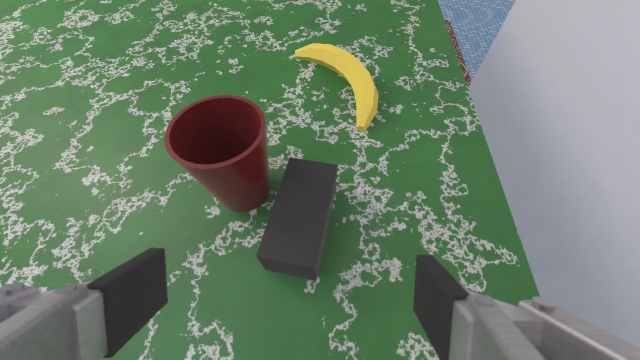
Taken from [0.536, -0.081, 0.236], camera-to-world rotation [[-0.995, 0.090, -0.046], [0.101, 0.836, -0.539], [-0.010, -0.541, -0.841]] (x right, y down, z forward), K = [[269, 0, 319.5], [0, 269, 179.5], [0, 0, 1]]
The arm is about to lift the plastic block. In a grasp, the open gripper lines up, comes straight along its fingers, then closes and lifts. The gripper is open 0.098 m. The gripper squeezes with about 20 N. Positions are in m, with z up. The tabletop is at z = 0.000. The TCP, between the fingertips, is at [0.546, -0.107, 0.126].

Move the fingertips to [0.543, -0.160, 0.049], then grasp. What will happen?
The fingers miss it, and close on air.

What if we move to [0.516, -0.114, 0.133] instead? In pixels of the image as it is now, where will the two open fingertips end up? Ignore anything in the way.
[238, 245] and [490, 251]

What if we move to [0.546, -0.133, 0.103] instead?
[198, 235] and [386, 239]
